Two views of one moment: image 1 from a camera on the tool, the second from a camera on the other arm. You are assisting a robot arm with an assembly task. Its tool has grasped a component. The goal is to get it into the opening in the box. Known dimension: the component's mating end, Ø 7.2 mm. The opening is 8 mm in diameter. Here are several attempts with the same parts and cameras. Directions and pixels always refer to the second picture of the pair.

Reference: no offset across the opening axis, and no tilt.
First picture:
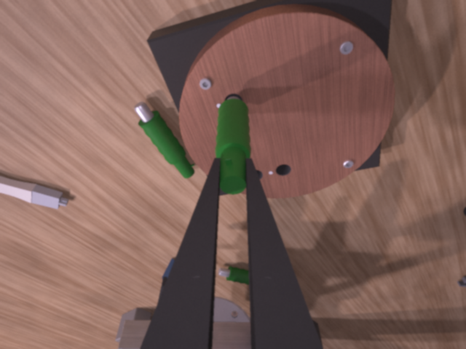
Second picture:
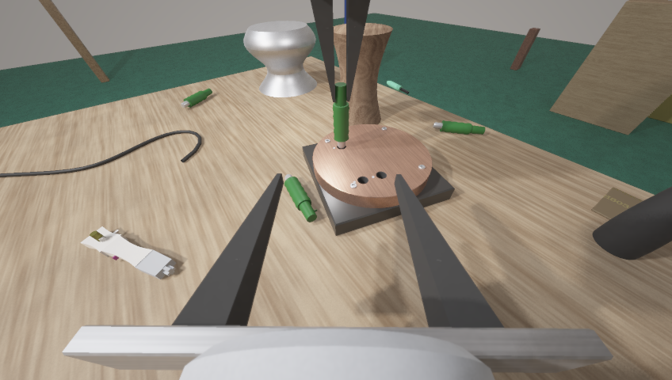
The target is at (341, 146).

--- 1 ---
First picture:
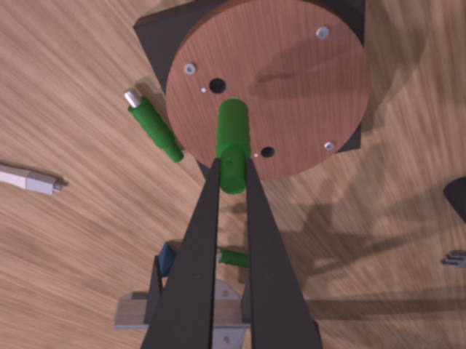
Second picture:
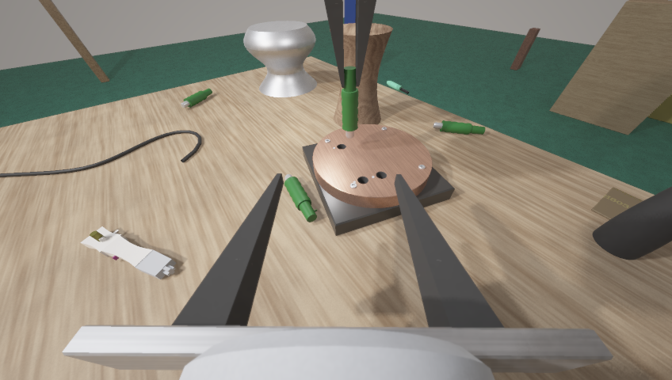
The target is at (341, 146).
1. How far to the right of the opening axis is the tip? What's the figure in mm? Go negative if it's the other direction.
+7.8
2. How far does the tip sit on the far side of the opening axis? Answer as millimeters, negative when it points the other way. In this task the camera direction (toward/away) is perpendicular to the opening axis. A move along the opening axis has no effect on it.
-1.4
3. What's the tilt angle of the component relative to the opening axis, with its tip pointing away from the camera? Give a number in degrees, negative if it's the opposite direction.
-2
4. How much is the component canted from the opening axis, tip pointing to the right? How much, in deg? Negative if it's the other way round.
+1
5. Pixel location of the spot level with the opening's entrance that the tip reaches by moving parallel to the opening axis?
(349, 147)
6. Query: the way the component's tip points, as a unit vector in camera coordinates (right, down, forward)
[0.04, 0.72, 0.69]

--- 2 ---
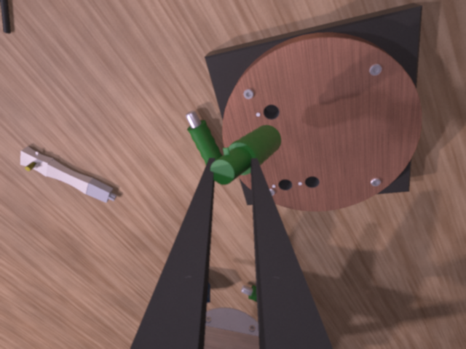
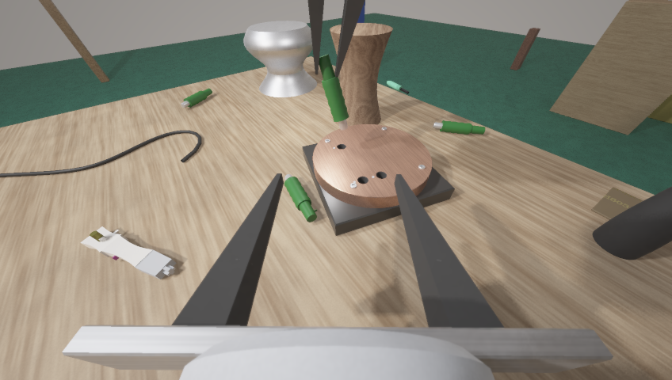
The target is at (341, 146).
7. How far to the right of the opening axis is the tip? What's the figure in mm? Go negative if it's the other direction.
+2.7
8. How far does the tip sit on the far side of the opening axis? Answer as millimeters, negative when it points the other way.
-3.0
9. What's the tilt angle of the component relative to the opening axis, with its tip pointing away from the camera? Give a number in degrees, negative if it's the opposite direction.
-11
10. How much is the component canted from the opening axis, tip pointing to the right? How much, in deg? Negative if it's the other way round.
+16
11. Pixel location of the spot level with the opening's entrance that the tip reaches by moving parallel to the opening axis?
(344, 148)
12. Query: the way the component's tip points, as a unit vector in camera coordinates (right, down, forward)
[0.29, 0.79, 0.54]

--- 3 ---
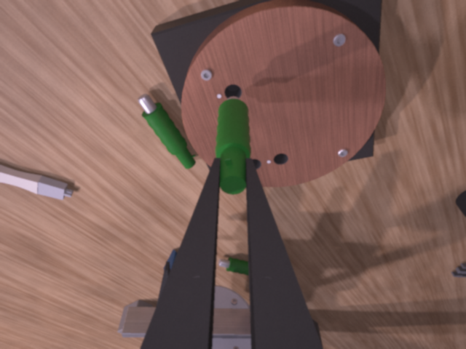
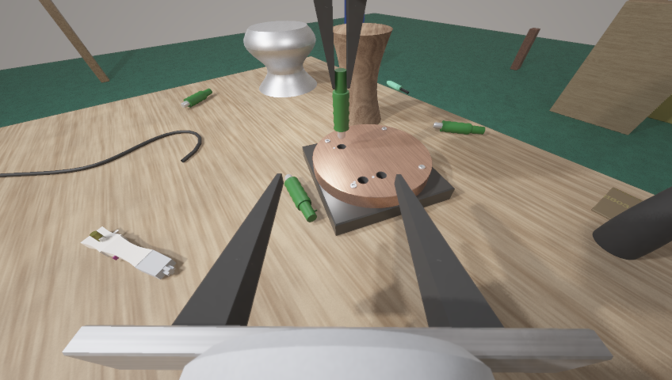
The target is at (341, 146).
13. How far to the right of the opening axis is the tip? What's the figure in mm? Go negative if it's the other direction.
+0.2
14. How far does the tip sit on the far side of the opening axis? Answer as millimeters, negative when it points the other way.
+0.2
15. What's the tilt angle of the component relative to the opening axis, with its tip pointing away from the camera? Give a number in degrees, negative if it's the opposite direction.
0
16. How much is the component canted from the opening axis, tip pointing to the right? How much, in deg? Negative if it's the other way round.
0
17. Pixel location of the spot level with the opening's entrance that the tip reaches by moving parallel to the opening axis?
(341, 146)
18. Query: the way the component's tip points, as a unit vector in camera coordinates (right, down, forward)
[0.02, 0.70, 0.71]

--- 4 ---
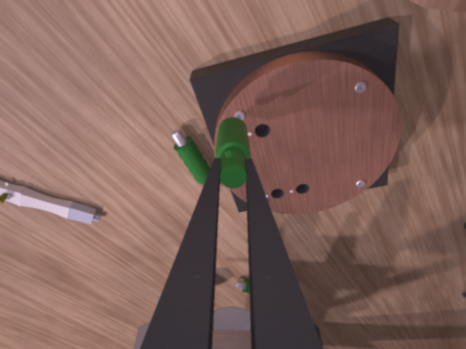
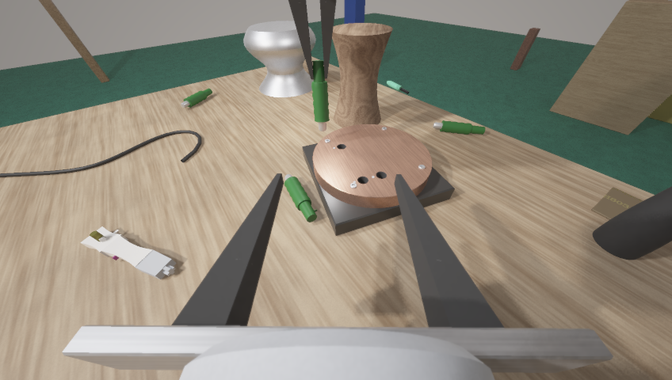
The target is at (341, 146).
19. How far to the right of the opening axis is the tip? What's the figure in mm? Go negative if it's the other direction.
-16.6
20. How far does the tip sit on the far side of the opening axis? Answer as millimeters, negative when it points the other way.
+9.8
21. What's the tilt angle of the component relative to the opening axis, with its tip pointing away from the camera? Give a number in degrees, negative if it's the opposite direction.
-13
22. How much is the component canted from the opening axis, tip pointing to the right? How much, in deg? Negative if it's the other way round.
0
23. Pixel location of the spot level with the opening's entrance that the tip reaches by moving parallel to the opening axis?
(323, 141)
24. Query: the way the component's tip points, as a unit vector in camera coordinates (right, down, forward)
[0.03, 0.84, 0.54]

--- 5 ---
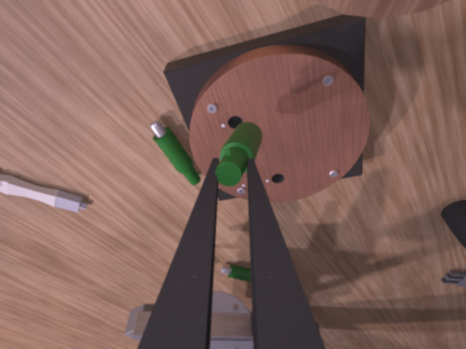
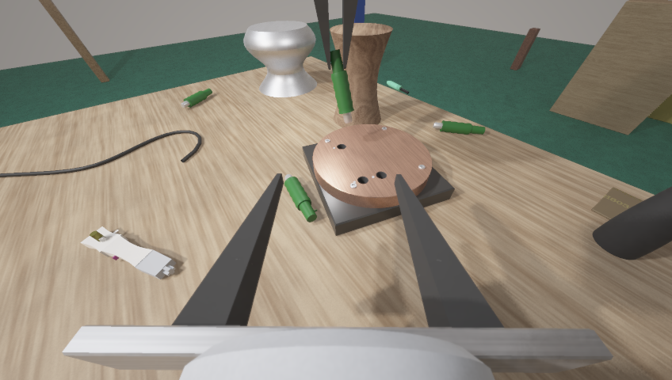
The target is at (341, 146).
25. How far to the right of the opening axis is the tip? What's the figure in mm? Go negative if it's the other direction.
+6.5
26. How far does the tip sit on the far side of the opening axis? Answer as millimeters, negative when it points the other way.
+8.2
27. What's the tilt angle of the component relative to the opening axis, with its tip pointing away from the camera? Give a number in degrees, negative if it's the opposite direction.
-18
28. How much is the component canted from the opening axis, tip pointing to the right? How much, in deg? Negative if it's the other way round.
+12
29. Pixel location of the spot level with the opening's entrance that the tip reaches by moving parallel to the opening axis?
(348, 141)
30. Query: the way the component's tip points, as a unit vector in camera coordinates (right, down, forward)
[0.22, 0.87, 0.44]
